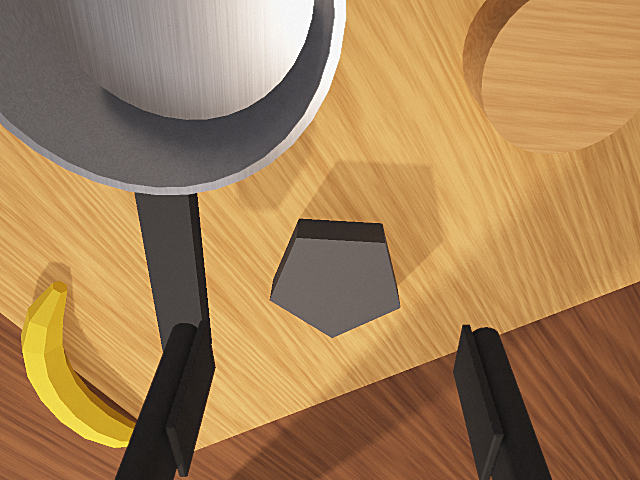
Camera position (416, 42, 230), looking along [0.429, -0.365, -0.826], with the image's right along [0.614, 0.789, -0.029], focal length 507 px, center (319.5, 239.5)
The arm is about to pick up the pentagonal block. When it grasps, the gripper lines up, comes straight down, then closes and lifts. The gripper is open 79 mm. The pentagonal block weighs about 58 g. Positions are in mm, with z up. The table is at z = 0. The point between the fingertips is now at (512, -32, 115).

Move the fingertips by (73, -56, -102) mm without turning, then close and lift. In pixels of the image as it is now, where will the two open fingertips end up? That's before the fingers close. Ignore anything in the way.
(267, 328) and (401, 329)

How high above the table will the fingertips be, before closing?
12 mm

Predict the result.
It slips out as the fingers close.
